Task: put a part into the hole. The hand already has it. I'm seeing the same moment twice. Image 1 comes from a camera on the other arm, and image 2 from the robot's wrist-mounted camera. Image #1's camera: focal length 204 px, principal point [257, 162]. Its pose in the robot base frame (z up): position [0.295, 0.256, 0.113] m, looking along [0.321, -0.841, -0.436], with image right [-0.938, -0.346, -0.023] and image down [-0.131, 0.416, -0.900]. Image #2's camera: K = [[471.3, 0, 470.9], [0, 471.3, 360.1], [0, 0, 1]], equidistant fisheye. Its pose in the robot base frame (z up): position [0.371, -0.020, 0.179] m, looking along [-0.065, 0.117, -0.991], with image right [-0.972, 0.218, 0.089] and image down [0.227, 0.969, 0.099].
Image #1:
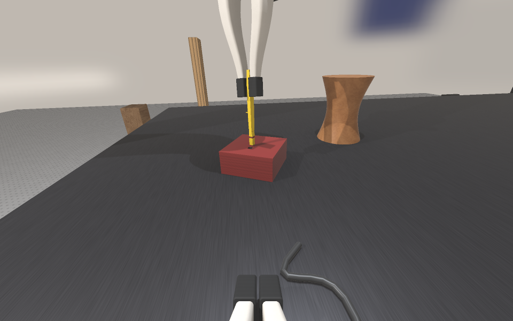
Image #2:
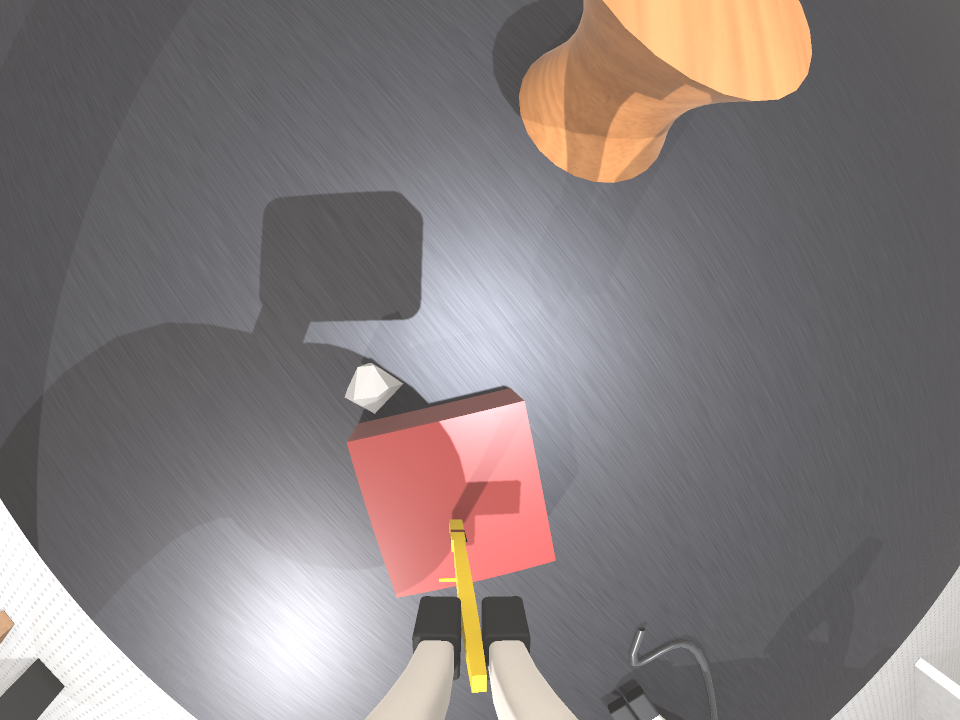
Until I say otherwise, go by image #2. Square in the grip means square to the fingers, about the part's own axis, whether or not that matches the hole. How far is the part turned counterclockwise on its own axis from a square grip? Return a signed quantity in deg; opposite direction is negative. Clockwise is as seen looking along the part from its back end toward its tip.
0

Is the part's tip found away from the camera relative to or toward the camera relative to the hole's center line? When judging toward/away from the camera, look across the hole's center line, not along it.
toward

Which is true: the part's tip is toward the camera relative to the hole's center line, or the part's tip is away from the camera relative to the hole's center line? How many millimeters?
toward, 6 mm

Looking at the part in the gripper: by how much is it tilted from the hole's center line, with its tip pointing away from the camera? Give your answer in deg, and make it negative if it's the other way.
0

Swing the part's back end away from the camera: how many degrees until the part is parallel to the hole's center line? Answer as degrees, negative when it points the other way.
0
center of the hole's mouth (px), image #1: [250, 147]
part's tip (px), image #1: [252, 144]
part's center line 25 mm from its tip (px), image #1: [251, 123]
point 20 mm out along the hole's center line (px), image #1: [249, 130]
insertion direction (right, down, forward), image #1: [0.02, 0.90, 0.44]
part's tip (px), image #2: [455, 524]
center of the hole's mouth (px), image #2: [459, 537]
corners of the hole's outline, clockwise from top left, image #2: [450, 533], [464, 529], [467, 541], [453, 544]
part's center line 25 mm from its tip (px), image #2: [460, 560]
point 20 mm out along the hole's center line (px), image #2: [463, 565]
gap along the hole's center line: 2 mm
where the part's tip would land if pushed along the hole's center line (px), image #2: [455, 522]
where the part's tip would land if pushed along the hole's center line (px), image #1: [252, 146]

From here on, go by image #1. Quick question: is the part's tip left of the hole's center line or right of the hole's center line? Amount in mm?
right, 2 mm

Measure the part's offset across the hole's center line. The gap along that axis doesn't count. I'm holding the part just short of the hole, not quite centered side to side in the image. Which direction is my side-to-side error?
Rightward.
